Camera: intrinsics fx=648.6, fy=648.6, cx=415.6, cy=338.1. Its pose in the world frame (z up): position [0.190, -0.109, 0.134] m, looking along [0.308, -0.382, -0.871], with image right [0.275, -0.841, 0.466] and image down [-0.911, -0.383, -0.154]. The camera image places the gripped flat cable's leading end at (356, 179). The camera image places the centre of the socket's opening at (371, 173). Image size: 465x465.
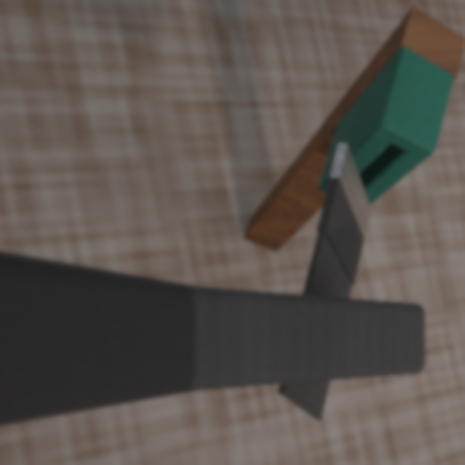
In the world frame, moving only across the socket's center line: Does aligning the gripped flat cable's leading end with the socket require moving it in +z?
No
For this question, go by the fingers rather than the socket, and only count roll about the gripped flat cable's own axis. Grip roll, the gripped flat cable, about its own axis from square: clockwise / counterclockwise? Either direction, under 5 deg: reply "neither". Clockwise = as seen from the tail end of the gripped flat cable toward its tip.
Clockwise
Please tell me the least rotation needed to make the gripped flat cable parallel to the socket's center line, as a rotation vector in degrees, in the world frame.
[0, 0, -2]
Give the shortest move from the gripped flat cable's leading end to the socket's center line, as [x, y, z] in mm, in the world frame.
[0.2, -2.7, -4.3]
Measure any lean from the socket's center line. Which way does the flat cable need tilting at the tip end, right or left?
Right
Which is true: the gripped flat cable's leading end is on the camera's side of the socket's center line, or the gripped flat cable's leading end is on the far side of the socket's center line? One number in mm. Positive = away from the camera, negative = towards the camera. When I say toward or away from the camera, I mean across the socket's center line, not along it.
-4.9
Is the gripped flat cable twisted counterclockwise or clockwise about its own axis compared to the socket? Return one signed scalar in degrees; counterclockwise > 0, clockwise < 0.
35
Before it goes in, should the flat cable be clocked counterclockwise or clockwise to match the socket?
clockwise
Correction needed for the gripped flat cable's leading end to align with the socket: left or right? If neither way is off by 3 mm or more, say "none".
none
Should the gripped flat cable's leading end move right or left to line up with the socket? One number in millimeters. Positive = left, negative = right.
-1.4
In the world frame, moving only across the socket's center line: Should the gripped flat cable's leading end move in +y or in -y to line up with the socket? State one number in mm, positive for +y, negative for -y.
-2.7
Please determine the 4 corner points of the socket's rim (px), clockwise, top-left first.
(341, 192), (391, 144), (405, 152), (354, 198)
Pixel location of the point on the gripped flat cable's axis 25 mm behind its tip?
(305, 393)
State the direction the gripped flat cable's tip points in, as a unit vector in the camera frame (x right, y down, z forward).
[0.19, -0.94, 0.27]
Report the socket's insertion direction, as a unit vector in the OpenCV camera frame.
[0.22, -0.93, 0.28]
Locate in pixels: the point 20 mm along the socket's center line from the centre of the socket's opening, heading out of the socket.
(328, 325)
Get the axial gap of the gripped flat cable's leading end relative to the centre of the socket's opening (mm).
4.0 mm
